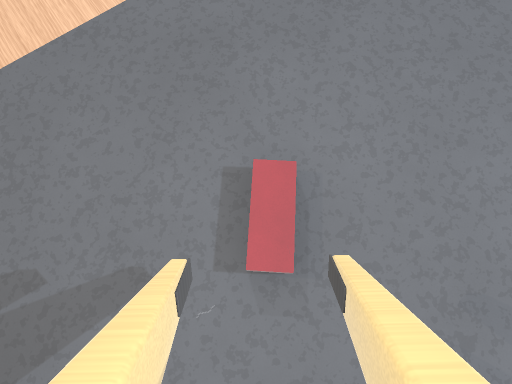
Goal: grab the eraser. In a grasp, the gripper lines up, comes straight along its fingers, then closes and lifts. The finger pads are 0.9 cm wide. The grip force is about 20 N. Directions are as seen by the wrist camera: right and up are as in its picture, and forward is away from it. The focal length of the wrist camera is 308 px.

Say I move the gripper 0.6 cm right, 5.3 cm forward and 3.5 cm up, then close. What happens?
The fingers miss it, and close on air.

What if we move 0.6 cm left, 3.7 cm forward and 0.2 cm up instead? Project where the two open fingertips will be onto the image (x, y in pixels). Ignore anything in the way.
(195, 244) and (297, 242)

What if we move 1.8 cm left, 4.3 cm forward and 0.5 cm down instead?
(171, 258) and (269, 255)

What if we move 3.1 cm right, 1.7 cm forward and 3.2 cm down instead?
(277, 339) and (395, 336)

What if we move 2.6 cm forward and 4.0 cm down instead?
(204, 345) and (314, 343)
